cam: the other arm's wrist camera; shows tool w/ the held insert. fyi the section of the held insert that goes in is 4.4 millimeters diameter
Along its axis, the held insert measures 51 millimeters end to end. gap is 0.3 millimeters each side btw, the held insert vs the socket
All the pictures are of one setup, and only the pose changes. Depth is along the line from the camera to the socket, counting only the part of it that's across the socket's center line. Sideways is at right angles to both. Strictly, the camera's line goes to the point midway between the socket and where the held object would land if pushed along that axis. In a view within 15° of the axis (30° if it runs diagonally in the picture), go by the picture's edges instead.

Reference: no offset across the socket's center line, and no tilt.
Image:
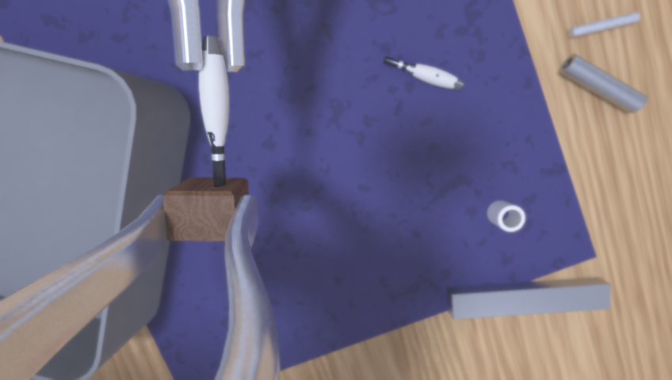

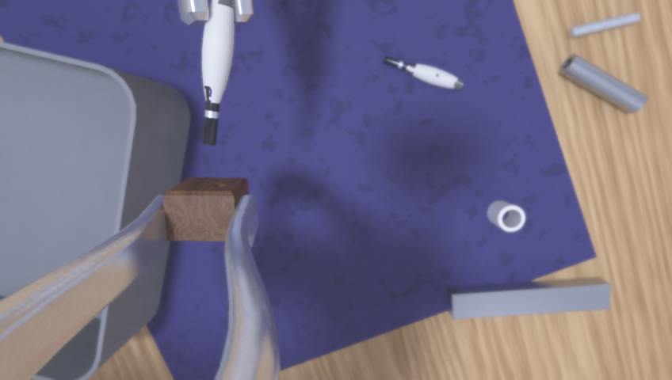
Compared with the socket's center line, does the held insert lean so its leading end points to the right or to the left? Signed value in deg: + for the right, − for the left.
-9
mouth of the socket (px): (220, 185)
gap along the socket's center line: 15.3 mm

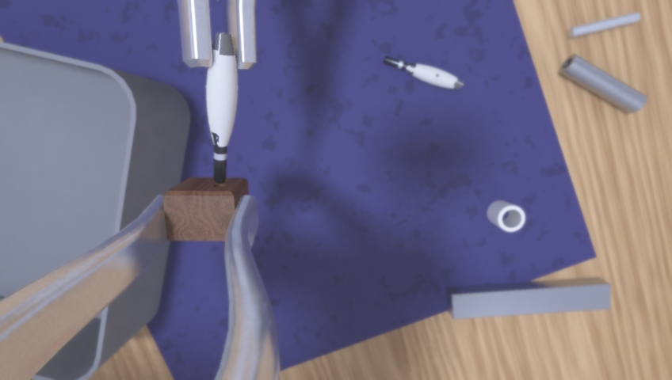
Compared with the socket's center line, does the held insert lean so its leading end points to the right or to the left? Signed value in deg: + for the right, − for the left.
-4
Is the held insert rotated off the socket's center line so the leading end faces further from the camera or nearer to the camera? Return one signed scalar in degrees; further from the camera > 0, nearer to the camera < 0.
15
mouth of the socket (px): (220, 185)
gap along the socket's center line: 1.5 mm

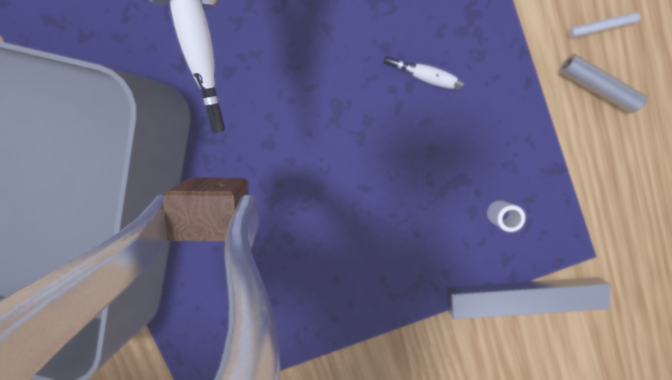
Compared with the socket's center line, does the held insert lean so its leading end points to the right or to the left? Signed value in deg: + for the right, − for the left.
11
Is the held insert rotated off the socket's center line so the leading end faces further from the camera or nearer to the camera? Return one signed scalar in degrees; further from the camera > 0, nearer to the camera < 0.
3
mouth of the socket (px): (220, 185)
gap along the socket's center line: 20.0 mm

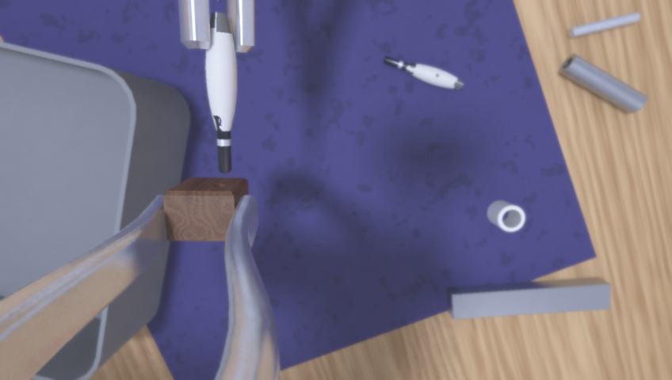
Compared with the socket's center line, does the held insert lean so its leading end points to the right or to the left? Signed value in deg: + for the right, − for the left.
-1
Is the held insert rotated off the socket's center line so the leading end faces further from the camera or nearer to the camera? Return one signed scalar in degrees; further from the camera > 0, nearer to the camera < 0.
3
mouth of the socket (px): (220, 185)
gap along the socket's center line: 6.1 mm

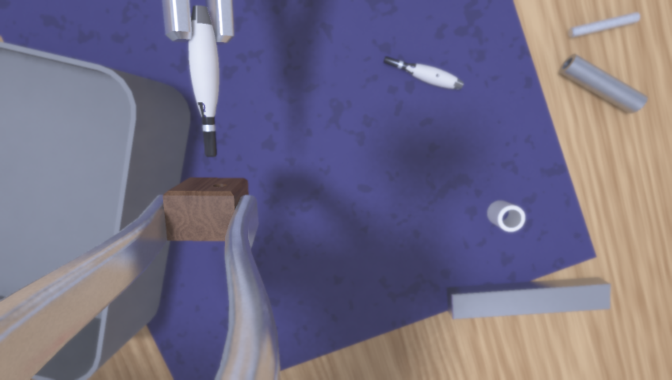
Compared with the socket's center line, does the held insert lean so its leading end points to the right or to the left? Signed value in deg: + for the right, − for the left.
0
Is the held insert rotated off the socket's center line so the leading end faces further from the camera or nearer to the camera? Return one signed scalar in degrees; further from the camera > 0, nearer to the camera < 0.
0
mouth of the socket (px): (220, 185)
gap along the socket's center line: 10.0 mm

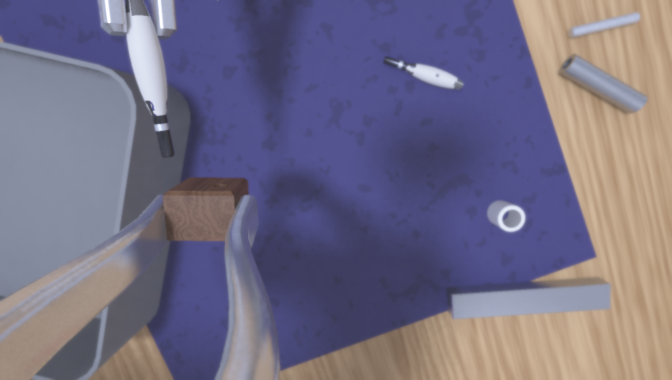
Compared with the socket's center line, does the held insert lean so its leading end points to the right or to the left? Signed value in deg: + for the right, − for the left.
6
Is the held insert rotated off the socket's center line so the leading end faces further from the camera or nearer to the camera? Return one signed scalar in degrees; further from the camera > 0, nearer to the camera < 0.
2
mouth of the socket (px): (220, 185)
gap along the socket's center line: 10.8 mm

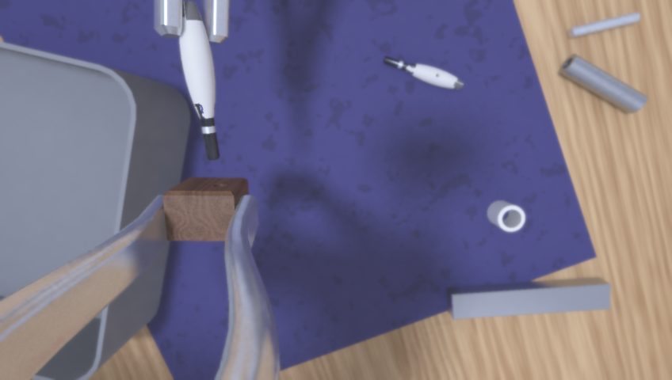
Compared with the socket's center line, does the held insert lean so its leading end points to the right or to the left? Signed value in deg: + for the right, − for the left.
5
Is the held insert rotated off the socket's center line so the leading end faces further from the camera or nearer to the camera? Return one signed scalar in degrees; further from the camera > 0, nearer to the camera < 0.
1
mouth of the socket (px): (220, 185)
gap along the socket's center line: 10.0 mm
